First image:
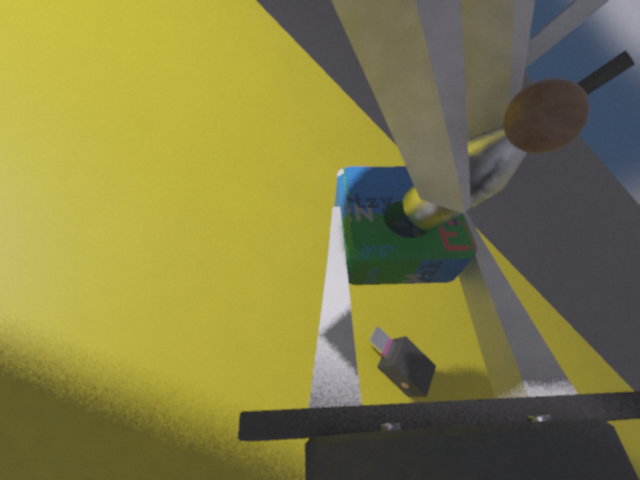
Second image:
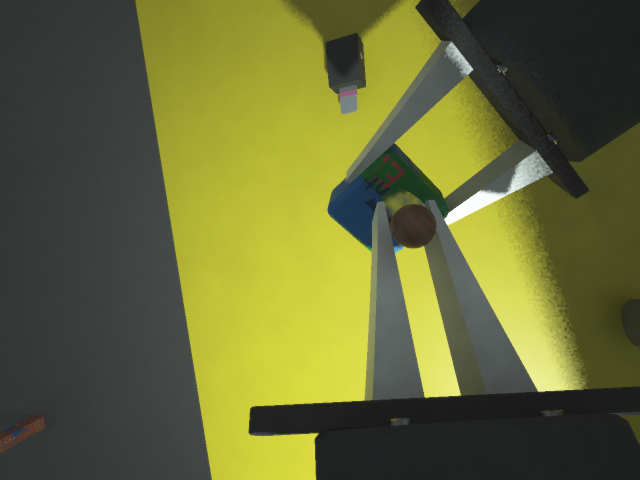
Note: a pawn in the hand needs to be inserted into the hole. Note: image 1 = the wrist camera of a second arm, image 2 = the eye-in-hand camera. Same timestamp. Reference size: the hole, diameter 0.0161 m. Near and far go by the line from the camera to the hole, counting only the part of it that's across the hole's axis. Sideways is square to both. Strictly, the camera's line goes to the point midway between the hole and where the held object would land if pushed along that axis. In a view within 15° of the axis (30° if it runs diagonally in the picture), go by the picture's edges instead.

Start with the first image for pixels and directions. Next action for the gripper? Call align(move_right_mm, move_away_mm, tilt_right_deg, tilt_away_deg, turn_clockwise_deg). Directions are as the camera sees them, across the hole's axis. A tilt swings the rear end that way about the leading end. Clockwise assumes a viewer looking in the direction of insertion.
align(-3.7, 0.2, -18, 7, 0)
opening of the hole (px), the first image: (407, 218)
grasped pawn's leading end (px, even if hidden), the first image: (424, 208)
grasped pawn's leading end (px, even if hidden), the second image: (397, 206)
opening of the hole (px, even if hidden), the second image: (397, 205)
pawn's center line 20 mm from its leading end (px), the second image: (403, 213)
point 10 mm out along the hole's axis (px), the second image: (398, 216)
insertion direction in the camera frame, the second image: [0.13, -0.56, 0.82]
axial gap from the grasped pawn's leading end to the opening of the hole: 7 mm
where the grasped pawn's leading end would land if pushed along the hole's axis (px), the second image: (396, 198)
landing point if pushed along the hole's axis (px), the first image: (417, 223)
